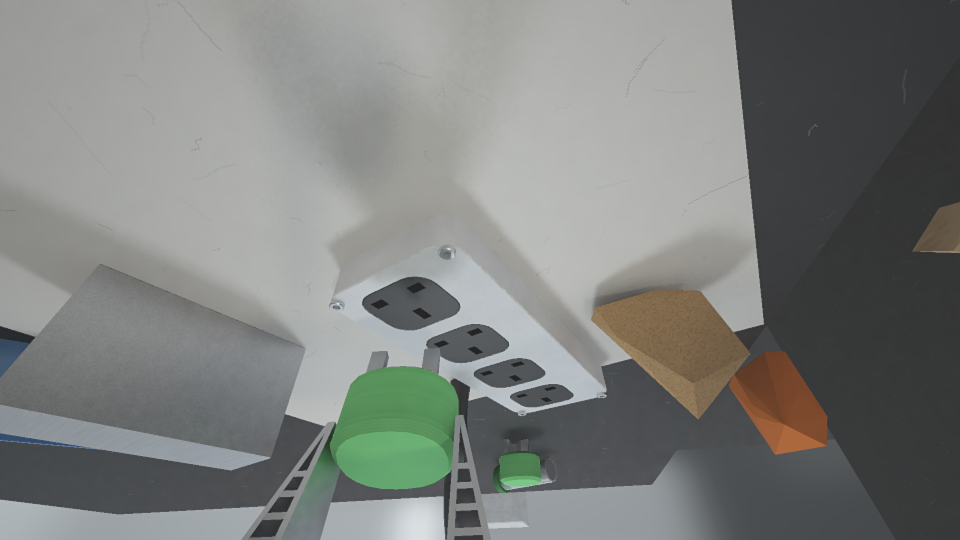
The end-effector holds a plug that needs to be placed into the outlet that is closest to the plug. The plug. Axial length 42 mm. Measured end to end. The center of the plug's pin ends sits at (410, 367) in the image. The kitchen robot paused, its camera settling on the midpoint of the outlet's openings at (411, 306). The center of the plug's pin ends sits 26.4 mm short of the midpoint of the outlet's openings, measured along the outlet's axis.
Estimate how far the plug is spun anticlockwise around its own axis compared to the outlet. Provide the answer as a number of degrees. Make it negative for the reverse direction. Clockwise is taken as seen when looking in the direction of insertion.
-31
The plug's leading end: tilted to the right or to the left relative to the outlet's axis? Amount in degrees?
Right, 3 deg
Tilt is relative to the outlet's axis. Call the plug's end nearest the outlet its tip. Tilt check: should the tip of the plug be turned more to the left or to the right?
left
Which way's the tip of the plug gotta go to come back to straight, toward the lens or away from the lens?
Toward
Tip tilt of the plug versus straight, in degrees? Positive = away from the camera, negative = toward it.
+16°
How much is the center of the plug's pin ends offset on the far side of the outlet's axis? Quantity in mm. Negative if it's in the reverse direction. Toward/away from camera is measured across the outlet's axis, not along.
8
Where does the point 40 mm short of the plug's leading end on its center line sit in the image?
(394, 457)
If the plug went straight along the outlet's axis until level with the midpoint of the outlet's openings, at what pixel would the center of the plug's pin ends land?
(416, 316)
